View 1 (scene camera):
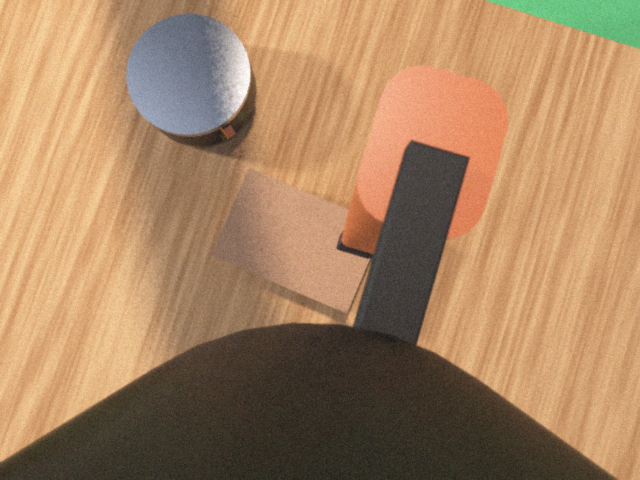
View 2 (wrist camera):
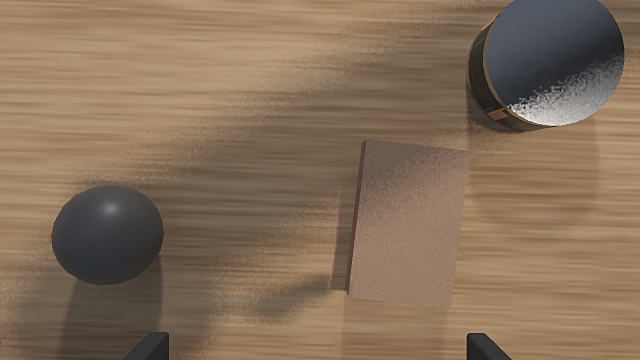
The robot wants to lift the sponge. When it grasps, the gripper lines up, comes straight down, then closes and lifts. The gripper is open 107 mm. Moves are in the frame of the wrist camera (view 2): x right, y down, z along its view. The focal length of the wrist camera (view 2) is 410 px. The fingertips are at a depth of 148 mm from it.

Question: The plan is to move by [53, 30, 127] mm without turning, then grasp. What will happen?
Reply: The fingers miss it, and close on air.
